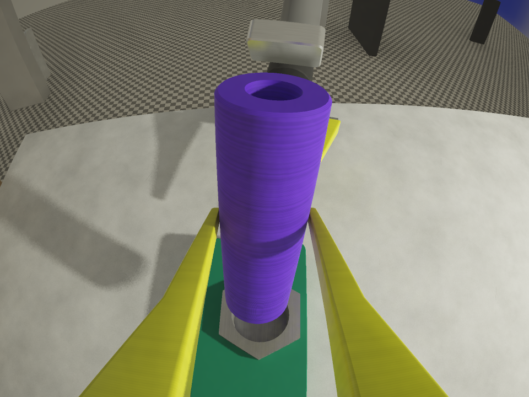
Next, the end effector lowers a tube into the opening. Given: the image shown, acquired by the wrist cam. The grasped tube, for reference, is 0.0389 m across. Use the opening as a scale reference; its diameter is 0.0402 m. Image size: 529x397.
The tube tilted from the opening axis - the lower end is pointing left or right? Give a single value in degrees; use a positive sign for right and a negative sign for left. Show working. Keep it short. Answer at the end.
Lower end at [257, 295]
50 mm back along its center line: [261, 244]
If it were straight, that would be at [255, 266]
The difference has a component of 5.2 px right
At about 2.11 px/mm, that's 5.2 / 2.11 = 2.5 mm
Its back end leans asin(2.5 / 50) = 3° that way, so its lower end points left
So: -3
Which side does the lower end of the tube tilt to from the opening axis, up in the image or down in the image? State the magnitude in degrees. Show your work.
Lower end at [257, 295]
50 mm back along its center line: [261, 244]
If it were straight, that would be at [255, 266]
The difference has a component of 23.2 px up in the image
At about 1.92 px/mm, that's 23.2 / 1.92 = 12.1 mm
Its back end leans asin(12.1 / 50) = 14° that way, so its lower end points down in the image
So: Down, 14°
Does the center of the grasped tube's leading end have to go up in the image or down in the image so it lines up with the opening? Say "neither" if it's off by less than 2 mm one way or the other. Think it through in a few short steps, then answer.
Lower end at [257, 295], opening at [260, 314]
Gap along the axis ≈ 28.7 mm
Pushed straight in, it lands at [257, 306]
Its miss has a component of 7.6 px up in the image
Scale that way ≈ 1.36 px/mm
Offset = 7.6 / 1.36 = 5.6 mm
So: Down
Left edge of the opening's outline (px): [231, 313]
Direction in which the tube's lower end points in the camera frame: [-0.06, 0.75, 0.66]
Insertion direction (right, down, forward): [-0.01, 0.57, 0.82]
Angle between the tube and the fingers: 79°
